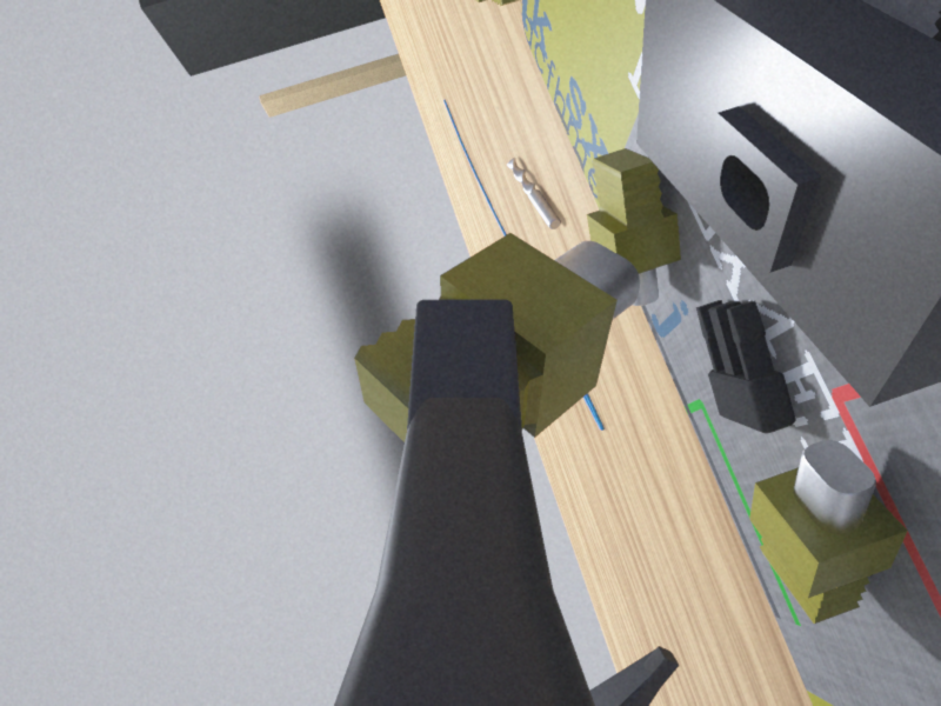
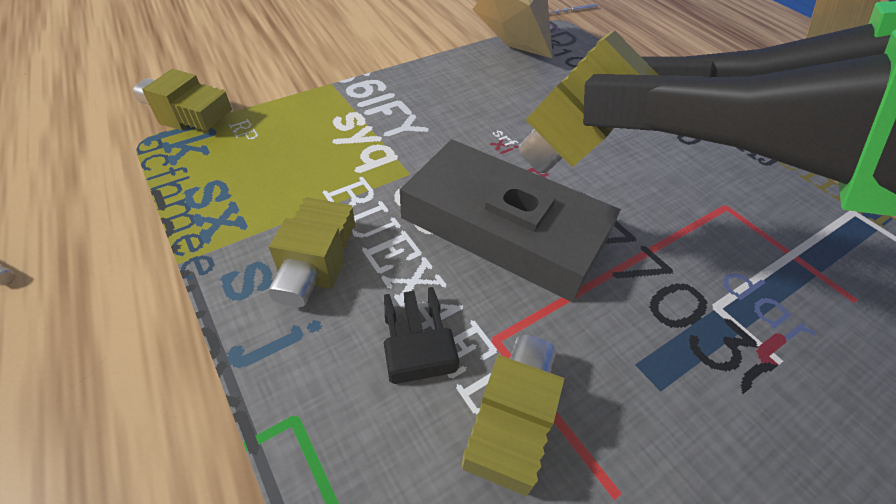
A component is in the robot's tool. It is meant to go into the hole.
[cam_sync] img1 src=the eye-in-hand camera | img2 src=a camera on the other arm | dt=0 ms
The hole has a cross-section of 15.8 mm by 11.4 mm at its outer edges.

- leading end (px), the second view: (534, 157)
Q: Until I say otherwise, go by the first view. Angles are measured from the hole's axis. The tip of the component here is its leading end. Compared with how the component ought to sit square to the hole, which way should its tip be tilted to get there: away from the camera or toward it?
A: Toward it
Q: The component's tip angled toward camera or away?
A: away
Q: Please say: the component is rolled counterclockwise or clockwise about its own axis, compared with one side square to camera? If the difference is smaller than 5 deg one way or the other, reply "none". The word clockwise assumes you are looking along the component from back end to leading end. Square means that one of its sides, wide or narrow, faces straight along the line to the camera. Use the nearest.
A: counterclockwise
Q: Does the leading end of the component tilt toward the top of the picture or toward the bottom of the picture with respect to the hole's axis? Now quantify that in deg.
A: 13 deg up
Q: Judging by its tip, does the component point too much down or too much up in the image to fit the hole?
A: up
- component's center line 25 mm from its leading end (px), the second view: (577, 115)
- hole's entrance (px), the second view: (520, 199)
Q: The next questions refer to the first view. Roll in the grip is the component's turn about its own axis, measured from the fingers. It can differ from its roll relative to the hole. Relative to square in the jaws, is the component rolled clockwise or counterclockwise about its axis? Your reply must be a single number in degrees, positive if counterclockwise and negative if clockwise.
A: 0
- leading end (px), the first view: (607, 272)
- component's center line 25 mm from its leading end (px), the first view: (517, 337)
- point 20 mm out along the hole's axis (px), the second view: (528, 165)
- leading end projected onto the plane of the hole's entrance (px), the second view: (522, 210)
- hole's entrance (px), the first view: (743, 192)
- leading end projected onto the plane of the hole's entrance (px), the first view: (748, 226)
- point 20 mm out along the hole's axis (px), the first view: (646, 224)
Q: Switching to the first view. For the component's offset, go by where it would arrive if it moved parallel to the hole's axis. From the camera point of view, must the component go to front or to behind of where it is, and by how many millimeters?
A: To front, 1.6 mm
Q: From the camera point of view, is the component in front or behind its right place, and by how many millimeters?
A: Behind, 1.6 mm
